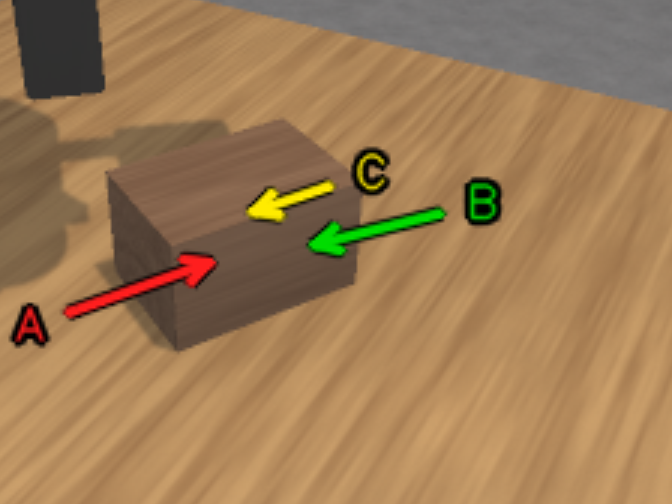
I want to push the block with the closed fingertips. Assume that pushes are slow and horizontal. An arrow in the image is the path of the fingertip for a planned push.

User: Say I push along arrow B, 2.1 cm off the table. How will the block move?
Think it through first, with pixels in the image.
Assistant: The push goes from [439, 213] to [314, 244].
In the image, it goes mostly left.
The center of mass is at [233, 228].
The push's line passes below the center of mass.
Pushing left, below the center of mass, turns it clockwise.
Answer: It slides, and turns clockwise by about 20° (seen from above).
